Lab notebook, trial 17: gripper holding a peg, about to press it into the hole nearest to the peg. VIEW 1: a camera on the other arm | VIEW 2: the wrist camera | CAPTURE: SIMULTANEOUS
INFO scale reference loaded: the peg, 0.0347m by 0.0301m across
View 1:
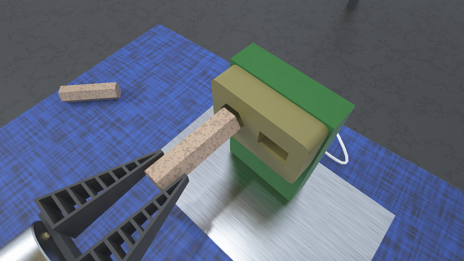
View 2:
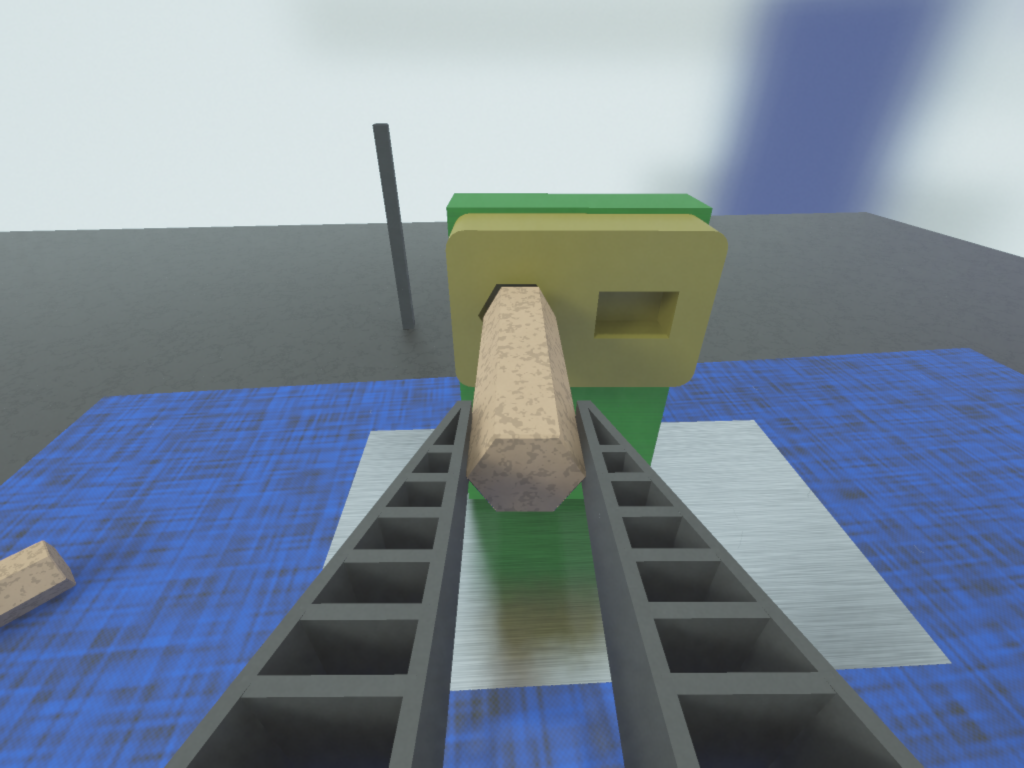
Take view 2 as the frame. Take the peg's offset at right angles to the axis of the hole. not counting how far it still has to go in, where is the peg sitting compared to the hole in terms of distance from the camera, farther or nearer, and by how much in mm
nearer, 2.2 mm
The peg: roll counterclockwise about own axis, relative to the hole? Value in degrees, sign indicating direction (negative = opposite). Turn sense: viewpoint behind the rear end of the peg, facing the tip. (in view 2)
0
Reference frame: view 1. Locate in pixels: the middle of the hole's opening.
(232, 116)
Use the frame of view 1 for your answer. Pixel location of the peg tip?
(229, 119)
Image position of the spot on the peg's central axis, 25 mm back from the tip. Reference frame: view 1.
(214, 132)
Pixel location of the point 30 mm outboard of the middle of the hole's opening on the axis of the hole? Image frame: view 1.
(213, 132)
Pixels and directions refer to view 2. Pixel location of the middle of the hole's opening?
(516, 315)
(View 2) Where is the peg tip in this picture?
(519, 316)
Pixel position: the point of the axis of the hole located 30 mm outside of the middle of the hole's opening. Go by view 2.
(516, 344)
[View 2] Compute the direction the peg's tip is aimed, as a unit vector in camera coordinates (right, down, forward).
[-0.01, -0.55, 0.83]
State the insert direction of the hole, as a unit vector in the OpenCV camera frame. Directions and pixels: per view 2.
[-0.01, -0.55, 0.83]
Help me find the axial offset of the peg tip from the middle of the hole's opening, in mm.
5.7
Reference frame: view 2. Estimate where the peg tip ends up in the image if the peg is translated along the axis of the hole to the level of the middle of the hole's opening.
(519, 311)
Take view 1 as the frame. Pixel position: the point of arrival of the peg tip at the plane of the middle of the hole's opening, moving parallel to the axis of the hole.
(233, 116)
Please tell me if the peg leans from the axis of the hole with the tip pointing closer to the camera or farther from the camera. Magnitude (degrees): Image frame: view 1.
0°
